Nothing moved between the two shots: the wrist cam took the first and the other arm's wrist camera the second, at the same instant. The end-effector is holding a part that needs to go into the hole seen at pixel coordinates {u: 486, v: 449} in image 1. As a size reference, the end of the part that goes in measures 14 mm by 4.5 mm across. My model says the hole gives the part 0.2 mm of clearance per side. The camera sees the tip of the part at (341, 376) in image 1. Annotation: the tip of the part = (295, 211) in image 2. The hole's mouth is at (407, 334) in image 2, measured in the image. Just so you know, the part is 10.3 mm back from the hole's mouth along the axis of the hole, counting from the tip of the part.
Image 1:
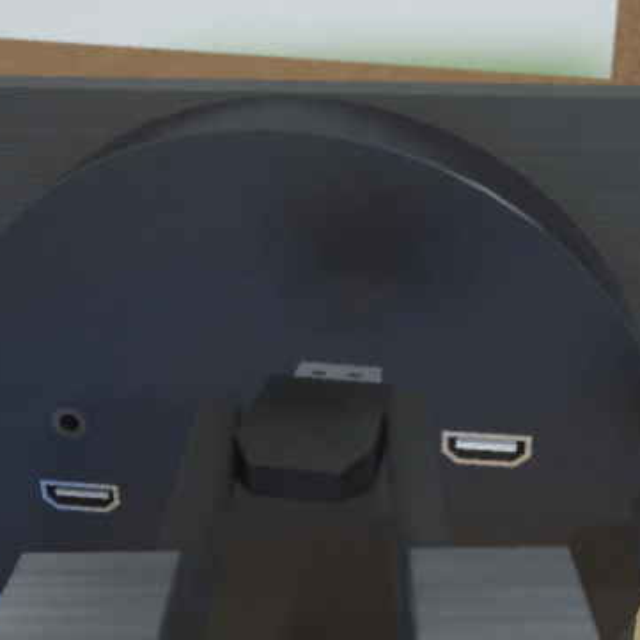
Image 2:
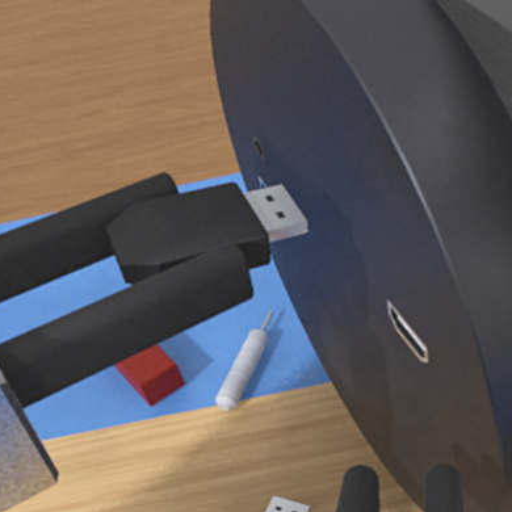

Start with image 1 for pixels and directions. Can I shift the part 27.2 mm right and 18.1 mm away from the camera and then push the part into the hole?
Not yet. Tilt the part's back end 3° right and 7° away from the camera, pivoting on its tip. Then make that move, and guide it straight in.
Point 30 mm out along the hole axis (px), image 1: (486, 563)
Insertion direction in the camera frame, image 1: [0.13, -0.37, 0.92]
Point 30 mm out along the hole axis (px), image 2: (275, 396)
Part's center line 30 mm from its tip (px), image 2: (146, 247)
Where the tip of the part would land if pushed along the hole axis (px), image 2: (340, 193)
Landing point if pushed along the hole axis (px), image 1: (349, 346)

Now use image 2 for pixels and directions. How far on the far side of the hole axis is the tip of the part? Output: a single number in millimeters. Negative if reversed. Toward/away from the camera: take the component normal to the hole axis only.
3.8

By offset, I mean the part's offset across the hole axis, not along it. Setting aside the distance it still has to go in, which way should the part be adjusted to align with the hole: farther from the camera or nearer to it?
Nearer
